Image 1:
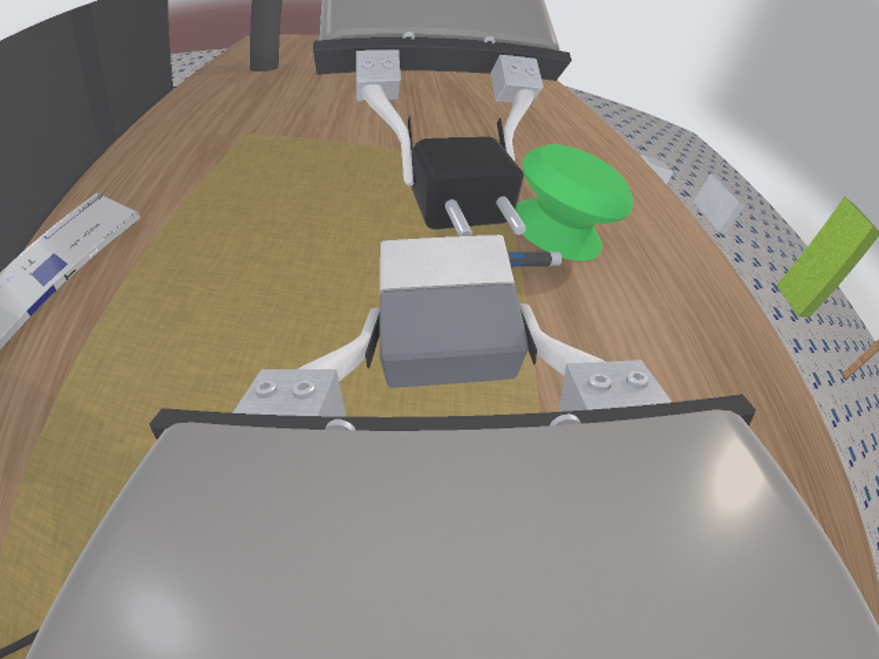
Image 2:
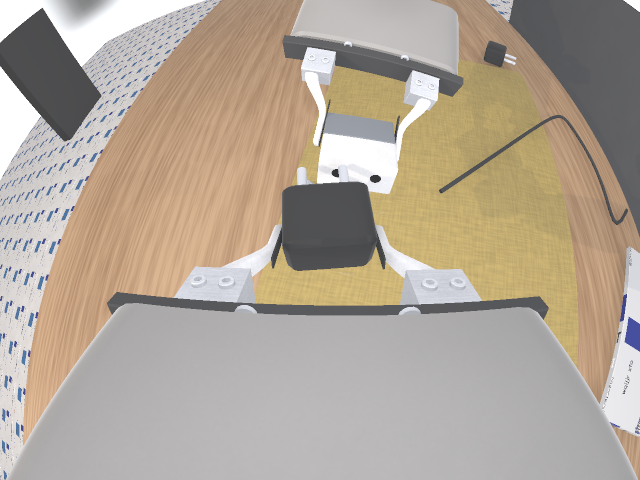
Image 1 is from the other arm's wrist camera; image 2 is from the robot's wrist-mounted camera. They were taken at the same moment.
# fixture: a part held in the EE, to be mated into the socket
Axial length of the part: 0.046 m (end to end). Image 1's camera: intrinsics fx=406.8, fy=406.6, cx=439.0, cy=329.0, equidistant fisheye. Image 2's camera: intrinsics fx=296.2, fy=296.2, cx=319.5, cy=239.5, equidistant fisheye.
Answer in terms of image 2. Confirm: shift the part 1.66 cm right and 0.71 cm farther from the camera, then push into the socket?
No. Swing the part's tail end 10 degrees left and 5 degrees closer to the camera, pivoting on its tip. Twist it 5 degrees clockwise, as seen from its tail end. Then make that move, and push it straight in.

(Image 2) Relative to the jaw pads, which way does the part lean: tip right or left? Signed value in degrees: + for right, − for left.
-5

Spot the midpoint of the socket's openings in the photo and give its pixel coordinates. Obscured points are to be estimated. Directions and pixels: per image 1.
[442, 257]

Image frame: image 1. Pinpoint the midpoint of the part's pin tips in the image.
[494, 232]

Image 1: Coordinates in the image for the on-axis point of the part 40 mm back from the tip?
[457, 170]

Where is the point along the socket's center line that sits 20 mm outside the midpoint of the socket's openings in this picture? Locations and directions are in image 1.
[437, 216]

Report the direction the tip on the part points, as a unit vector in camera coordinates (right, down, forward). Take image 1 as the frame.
[0.26, 0.78, -0.57]

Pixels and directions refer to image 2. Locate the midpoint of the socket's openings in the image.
[356, 175]

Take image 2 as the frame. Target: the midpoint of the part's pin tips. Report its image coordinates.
[322, 167]

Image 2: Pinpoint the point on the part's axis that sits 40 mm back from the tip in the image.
[329, 245]

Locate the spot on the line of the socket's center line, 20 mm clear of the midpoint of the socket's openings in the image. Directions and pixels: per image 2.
[355, 207]

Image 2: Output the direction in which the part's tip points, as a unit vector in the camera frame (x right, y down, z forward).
[-0.07, -0.89, 0.46]

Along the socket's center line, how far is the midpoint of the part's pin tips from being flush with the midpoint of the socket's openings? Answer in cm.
0.43 cm

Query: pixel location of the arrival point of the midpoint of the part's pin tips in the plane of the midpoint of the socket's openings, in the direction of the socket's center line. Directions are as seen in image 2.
[323, 161]

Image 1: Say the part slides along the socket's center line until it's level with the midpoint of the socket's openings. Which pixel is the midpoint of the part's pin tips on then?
[496, 242]
